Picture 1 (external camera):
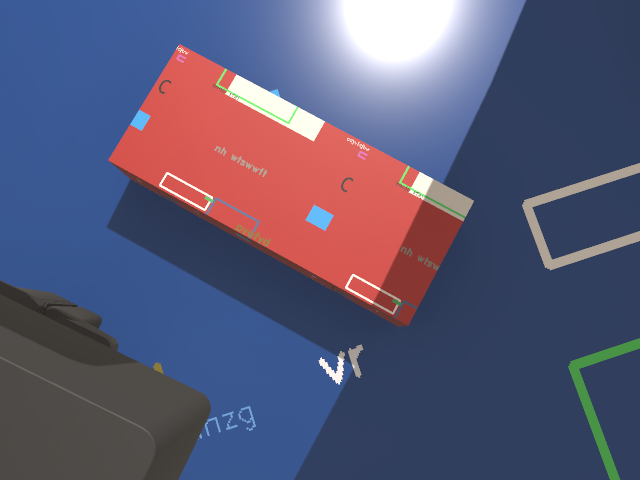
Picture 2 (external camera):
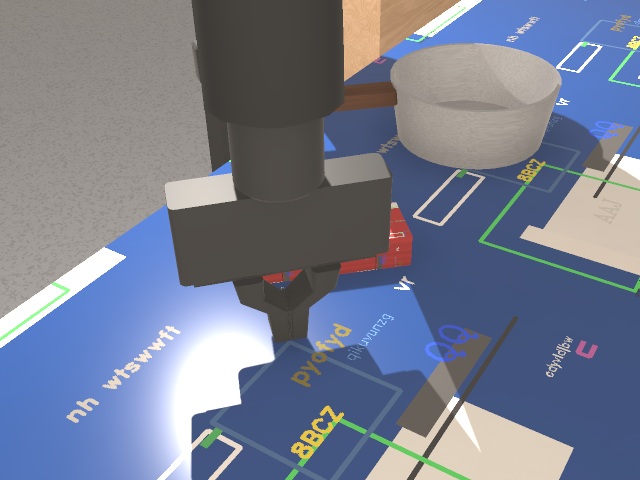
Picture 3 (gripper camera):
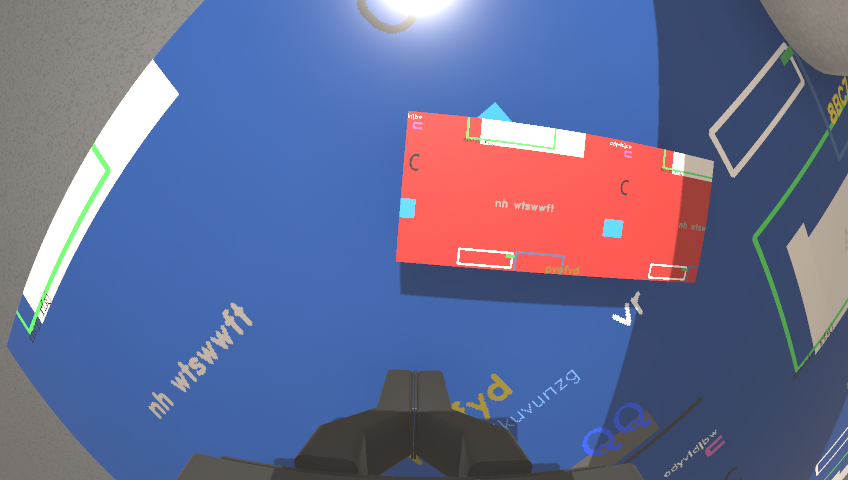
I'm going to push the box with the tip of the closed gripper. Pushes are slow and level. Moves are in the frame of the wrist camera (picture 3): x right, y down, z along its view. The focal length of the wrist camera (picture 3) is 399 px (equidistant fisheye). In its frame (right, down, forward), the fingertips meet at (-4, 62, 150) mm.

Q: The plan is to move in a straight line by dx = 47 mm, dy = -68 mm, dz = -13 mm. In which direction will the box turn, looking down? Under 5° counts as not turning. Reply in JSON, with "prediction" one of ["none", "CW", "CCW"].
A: {"prediction": "none"}
